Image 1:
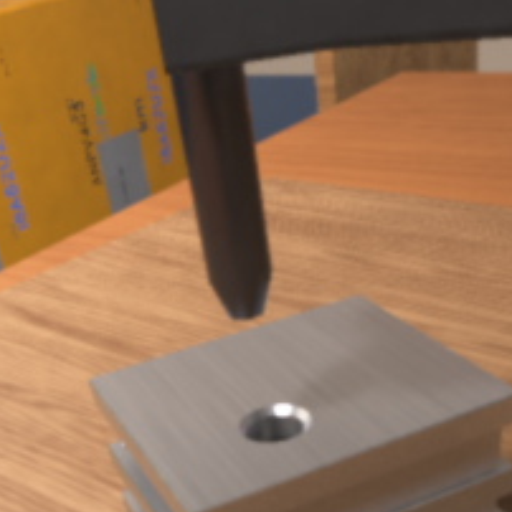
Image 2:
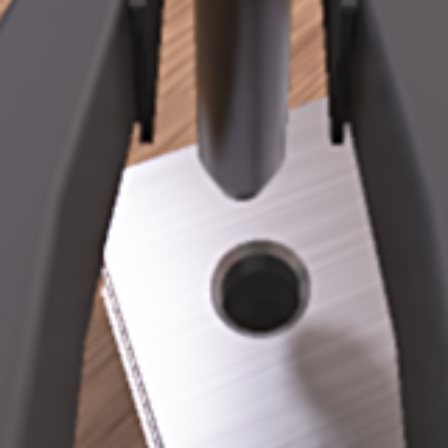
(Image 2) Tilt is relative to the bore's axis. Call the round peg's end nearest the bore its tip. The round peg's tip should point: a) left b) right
b
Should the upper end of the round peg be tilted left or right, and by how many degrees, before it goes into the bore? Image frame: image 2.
Left, 3 degrees
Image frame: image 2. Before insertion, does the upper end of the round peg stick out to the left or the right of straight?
right
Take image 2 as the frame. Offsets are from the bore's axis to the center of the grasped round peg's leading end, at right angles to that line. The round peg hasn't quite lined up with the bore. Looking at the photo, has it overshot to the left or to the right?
It has overshot to the left.
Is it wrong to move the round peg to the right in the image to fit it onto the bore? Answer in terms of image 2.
No
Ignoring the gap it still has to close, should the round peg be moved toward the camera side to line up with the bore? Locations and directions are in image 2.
Yes
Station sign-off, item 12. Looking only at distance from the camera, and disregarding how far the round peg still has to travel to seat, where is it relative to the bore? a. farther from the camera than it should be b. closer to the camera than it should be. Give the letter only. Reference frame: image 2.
a
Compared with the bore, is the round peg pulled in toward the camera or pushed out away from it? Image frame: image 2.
Pushed out
